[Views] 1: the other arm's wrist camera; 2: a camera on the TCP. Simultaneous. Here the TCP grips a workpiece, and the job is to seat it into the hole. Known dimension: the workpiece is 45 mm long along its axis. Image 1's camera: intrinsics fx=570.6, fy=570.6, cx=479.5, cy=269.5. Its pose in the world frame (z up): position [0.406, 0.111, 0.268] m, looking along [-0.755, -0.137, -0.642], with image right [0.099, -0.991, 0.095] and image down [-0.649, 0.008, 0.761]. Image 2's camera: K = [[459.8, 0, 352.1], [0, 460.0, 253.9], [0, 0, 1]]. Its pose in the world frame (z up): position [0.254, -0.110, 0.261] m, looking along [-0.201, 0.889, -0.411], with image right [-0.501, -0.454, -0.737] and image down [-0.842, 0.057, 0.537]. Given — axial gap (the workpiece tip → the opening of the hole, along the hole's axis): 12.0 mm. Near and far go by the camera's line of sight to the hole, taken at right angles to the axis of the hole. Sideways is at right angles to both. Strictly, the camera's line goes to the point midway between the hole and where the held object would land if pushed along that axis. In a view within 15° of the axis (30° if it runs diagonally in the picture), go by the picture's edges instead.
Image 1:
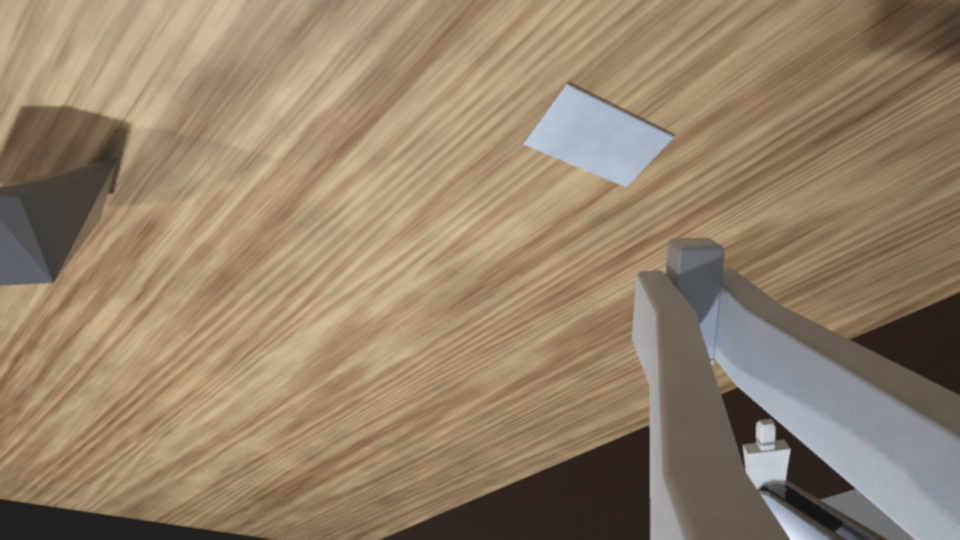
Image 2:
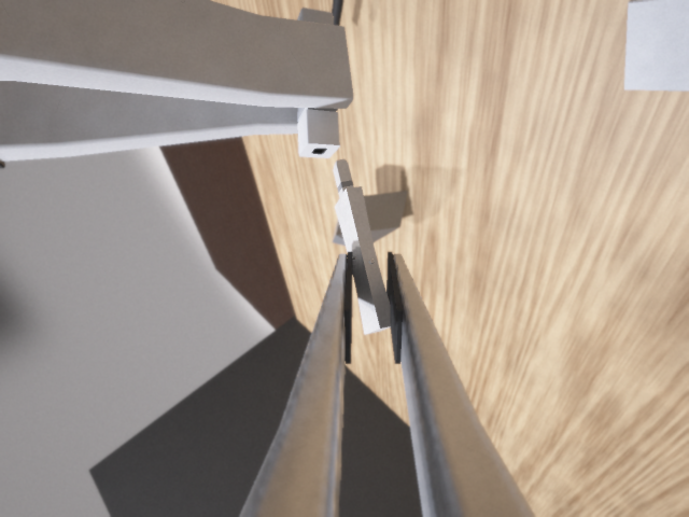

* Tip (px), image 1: (766, 422)
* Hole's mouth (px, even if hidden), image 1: (683, 386)
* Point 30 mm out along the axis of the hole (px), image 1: (676, 469)
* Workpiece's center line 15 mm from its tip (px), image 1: (766, 458)
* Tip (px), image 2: (339, 162)
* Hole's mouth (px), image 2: (319, 151)
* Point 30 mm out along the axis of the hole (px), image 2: (323, 242)
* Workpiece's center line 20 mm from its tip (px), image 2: (356, 232)
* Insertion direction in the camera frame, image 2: [-0.06, -0.99, 0.11]
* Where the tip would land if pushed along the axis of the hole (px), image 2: (336, 119)
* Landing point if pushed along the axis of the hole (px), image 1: (771, 387)
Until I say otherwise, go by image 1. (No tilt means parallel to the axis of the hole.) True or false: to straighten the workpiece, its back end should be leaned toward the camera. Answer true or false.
true
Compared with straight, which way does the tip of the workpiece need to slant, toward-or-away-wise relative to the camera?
Away from the camera
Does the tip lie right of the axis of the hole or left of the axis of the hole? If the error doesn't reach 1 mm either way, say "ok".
Right
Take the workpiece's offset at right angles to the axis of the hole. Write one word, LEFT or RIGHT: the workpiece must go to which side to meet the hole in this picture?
LEFT
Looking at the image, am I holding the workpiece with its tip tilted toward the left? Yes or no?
Yes
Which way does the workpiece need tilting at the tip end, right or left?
Right
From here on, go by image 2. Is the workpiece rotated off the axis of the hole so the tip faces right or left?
Left
